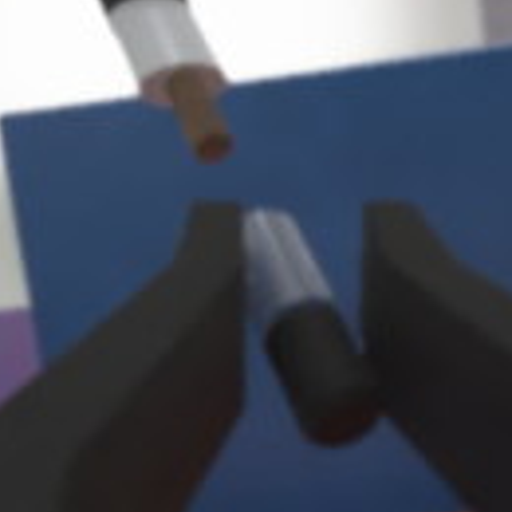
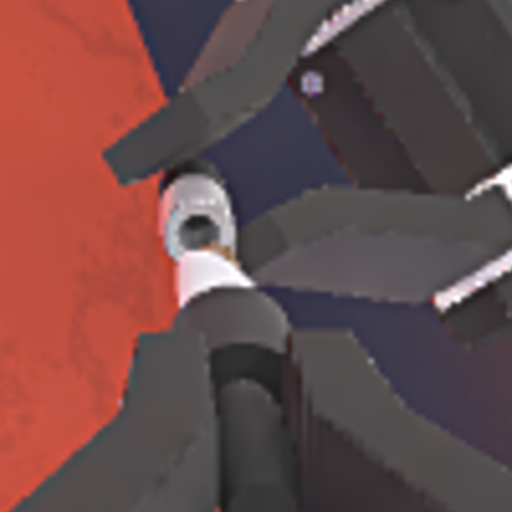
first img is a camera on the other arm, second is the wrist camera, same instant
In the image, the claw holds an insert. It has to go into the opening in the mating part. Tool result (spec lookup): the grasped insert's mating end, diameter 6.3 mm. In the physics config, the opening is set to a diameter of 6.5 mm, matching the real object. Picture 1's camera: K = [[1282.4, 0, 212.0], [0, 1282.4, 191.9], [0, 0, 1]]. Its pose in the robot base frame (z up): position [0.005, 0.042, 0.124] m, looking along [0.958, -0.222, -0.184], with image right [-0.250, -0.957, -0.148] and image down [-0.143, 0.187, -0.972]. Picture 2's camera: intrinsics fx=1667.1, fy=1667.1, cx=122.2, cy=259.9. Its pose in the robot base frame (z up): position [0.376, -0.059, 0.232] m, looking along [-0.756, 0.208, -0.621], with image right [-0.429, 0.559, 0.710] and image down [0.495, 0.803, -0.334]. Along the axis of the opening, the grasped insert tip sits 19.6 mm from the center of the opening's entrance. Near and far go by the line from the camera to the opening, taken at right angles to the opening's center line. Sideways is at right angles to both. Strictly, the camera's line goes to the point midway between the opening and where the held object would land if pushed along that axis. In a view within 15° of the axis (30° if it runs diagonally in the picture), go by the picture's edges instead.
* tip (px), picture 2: [214, 264]
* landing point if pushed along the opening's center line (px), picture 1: [254, 232]
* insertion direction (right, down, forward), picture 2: [0.00, -0.25, 0.97]
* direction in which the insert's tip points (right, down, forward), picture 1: [0.29, 0.62, -0.73]
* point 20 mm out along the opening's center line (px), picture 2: [204, 268]
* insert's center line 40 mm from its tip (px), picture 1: [148, 10]
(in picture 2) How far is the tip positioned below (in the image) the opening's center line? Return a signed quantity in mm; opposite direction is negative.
-0.5
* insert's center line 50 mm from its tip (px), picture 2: [236, 376]
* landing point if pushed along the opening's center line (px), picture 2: [208, 231]
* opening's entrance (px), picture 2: [198, 234]
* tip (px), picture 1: [213, 148]
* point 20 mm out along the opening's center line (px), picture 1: [215, 153]
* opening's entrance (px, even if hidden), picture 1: [256, 239]
